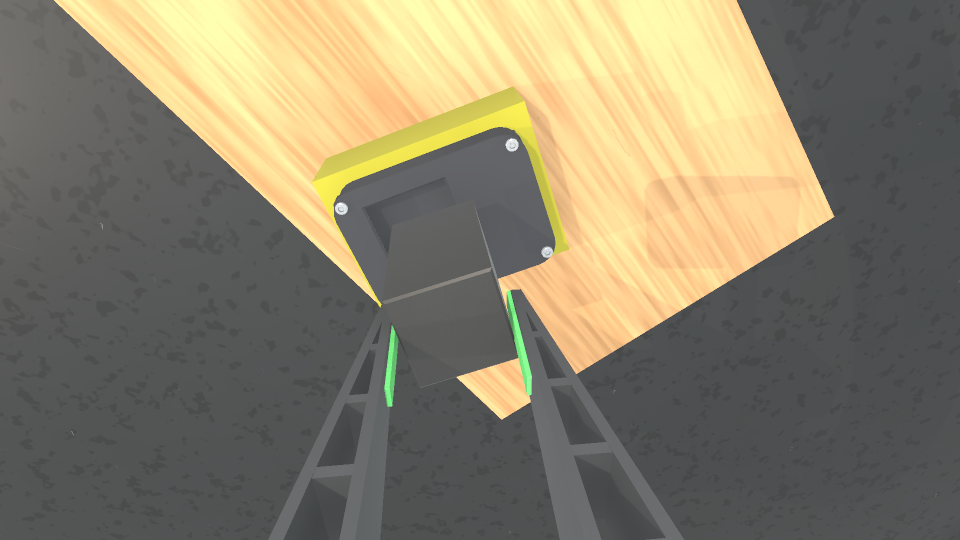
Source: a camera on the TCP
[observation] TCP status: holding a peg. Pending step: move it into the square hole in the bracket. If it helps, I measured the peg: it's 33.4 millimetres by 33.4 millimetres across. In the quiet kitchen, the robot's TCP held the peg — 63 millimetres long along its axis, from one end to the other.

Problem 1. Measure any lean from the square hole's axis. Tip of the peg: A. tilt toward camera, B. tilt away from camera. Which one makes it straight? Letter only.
A
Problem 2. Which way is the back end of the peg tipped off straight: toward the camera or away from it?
The back end is tipped toward the camera.
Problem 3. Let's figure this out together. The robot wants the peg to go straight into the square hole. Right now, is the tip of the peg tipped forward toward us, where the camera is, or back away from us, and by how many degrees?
Back away from us, 3 degrees.
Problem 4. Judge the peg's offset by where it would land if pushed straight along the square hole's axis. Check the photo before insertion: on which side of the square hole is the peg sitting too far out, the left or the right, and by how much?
The right, 10.7 mm
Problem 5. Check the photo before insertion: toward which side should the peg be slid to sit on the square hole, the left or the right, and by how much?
The left, 10.7 mm
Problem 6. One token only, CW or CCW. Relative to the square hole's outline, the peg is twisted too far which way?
CW
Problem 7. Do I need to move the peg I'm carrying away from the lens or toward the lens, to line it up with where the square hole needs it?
I need to move it away from the lens.
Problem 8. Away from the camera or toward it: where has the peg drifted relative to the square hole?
Toward it
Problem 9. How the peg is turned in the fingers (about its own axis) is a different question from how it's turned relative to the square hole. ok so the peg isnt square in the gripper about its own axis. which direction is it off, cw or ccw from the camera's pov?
ccw
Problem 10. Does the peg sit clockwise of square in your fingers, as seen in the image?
No
